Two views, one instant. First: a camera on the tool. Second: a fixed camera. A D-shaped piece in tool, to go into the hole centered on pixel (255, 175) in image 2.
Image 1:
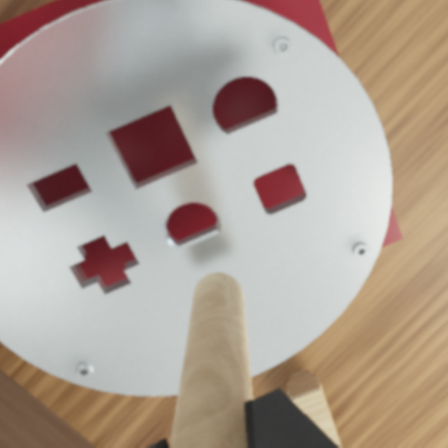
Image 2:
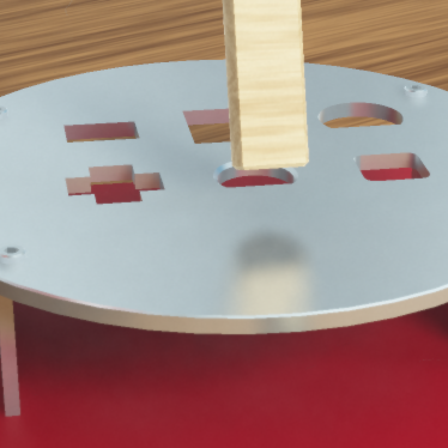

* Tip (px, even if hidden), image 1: (218, 297)
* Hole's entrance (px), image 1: (192, 227)
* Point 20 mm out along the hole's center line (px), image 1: (197, 270)
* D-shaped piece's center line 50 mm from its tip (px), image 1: (214, 406)
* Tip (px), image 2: (270, 167)
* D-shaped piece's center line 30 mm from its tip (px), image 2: (262, 20)
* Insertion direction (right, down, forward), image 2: [-0.03, 0.89, 0.45]
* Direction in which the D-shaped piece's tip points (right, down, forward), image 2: [0.05, 0.99, 0.13]
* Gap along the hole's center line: 10.1 mm
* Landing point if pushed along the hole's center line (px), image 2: (270, 211)
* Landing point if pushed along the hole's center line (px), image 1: (214, 274)
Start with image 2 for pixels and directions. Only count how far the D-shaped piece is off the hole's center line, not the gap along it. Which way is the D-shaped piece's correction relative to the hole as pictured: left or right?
Left
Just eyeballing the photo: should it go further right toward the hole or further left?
It should go further left.
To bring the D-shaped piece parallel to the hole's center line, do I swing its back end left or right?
Right
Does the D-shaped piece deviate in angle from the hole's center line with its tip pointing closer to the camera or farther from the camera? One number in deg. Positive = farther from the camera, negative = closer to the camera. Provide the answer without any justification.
-19
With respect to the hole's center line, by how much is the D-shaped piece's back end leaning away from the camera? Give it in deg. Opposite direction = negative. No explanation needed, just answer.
+19
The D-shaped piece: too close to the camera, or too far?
Too close
